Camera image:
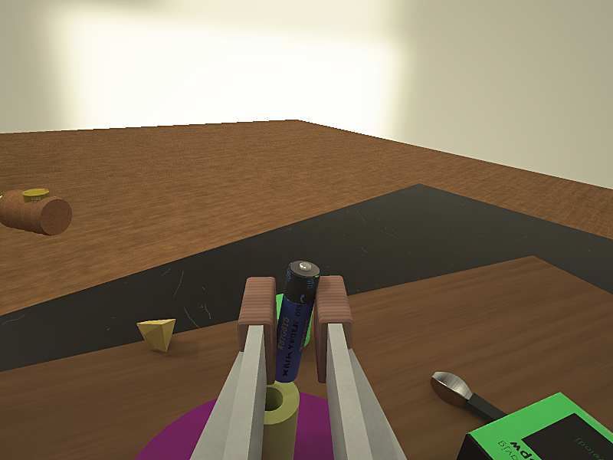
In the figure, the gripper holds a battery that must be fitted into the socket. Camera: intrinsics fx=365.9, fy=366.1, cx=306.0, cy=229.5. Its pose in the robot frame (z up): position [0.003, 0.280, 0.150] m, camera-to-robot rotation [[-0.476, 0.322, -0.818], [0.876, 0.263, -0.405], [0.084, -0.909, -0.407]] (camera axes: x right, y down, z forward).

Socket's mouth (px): (268, 396)
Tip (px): (283, 372)
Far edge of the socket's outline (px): (269, 385)
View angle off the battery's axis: 45°
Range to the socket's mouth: 15.2 cm
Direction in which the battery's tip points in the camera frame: [-0.18, 0.90, 0.40]
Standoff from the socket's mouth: 12.2 mm
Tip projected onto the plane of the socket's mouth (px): (281, 396)

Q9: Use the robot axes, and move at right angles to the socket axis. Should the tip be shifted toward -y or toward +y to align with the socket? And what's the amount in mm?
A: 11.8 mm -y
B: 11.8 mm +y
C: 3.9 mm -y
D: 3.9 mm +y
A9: C

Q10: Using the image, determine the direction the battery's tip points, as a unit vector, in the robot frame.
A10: [0.05, -0.08, -1.00]

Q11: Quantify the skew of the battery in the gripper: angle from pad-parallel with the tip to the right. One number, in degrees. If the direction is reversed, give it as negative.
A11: -10

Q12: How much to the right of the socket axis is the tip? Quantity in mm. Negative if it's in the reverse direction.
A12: 4.7

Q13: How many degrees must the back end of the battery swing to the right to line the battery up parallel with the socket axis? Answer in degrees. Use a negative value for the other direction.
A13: -6

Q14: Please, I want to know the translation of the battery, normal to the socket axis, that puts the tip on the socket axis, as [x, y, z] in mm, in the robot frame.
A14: [2.5, -3.9, 0.0]

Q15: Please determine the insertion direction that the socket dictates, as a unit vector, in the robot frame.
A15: [0.00, 0.00, -1.00]
